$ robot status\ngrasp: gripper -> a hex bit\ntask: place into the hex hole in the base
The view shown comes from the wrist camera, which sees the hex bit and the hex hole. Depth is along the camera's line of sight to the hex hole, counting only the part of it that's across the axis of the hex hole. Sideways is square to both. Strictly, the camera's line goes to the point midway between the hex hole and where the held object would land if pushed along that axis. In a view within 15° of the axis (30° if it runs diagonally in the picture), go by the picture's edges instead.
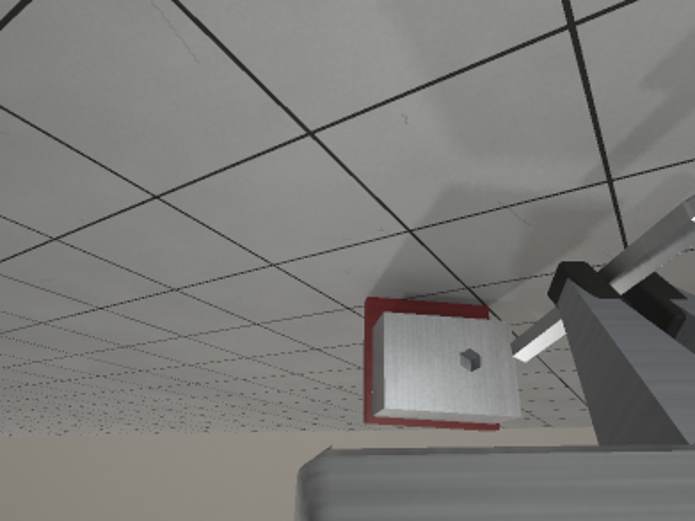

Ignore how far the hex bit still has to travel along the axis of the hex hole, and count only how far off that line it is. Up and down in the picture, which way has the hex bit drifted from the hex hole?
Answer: Down

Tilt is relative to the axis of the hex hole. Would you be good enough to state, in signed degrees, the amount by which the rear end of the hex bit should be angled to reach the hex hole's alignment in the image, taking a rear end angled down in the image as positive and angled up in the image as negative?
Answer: +5.4°

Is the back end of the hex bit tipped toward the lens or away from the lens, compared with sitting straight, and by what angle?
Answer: Away from the lens, 4.0°

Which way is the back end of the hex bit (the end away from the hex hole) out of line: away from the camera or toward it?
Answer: Away from the camera

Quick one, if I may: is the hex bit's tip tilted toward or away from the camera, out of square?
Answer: Toward

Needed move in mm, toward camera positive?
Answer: 1.7 mm
